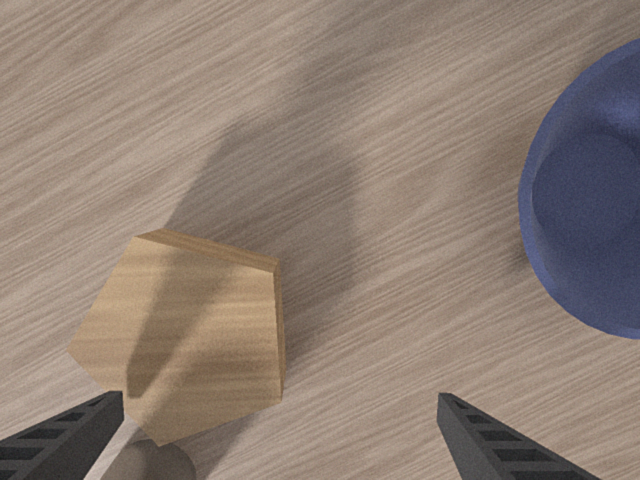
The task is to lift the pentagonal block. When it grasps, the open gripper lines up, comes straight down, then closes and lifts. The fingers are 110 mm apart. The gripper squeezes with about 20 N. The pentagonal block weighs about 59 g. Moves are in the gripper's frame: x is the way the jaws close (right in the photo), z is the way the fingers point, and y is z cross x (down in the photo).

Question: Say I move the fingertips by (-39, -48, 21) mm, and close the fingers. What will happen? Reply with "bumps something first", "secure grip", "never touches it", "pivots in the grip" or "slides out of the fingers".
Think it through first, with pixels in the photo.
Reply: Open fingertips: (39, 256) and (326, 260)
Their height above the table: 7 mm
Way in: clear.
The fingers overlap it by 17 mm from their tips.
Width at the pads: 56 mm
Once gripped, the pads press on it about 20° from head-on.
Weight: about 59 g
Center of mass: (194, 330), 28 mm horizontally from the middle of where it's gripped
The pads can hold that.
Answer: secure grip

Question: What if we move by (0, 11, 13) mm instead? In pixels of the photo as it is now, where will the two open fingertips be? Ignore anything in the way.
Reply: (142, 412) and (424, 413)

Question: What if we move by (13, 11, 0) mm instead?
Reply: (164, 434) and (472, 436)
